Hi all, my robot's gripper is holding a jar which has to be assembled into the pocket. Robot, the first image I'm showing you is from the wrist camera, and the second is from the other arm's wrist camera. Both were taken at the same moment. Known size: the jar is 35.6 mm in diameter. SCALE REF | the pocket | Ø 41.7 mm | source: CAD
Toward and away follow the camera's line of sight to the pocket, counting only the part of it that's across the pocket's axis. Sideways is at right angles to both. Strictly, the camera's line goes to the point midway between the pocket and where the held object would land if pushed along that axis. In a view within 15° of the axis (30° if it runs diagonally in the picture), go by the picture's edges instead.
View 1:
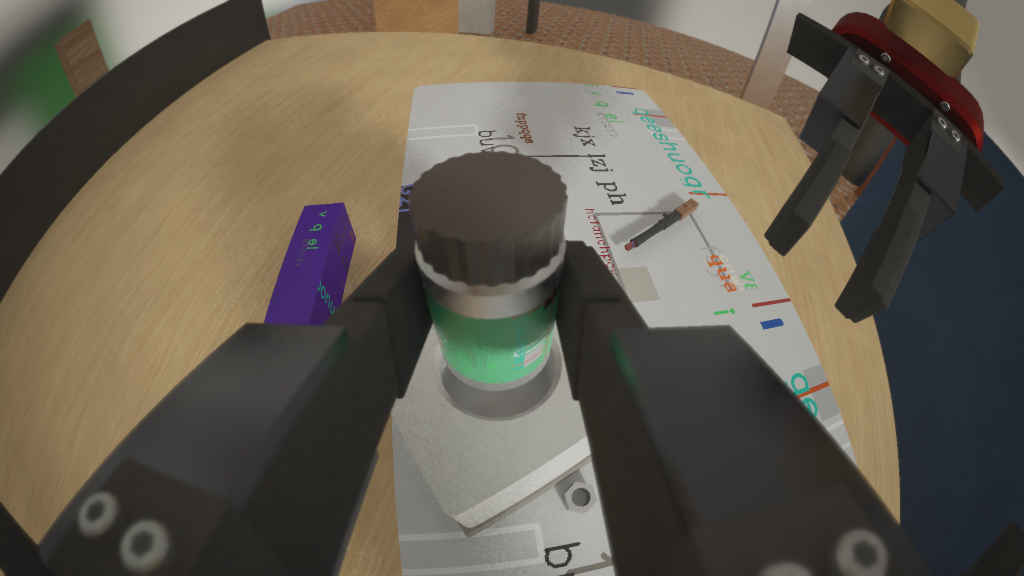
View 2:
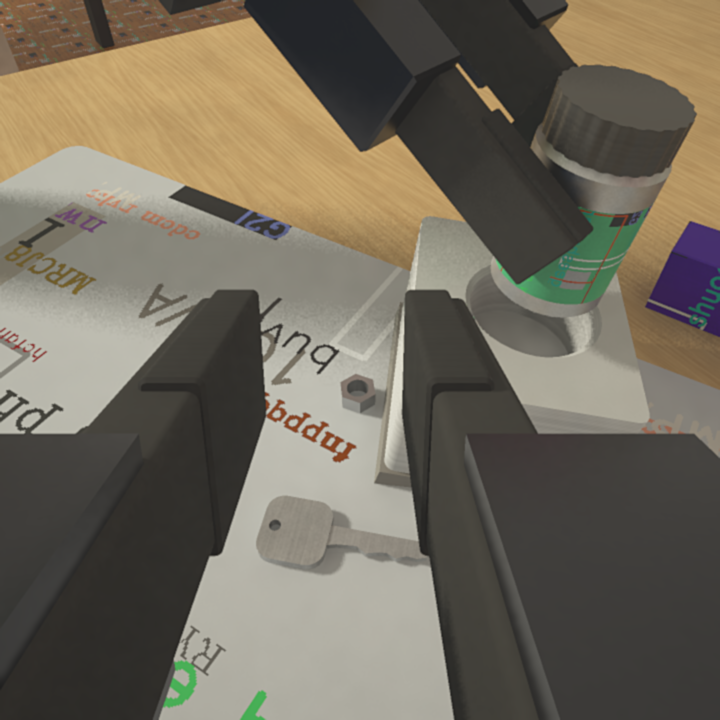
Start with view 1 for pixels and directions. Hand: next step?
It's lined up and straight, so slide it straight in.
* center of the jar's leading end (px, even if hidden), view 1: (496, 344)
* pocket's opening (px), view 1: (497, 360)
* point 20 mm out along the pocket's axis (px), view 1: (495, 328)
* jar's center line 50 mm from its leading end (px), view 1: (489, 226)
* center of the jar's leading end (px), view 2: (544, 282)
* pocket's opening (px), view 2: (533, 306)
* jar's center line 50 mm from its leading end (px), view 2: (608, 135)
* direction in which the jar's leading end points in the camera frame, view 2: [-0.11, 0.65, 0.75]
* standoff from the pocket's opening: 10.6 mm
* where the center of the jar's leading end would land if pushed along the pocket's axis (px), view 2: (533, 306)
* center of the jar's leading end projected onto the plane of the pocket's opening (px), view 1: (497, 360)
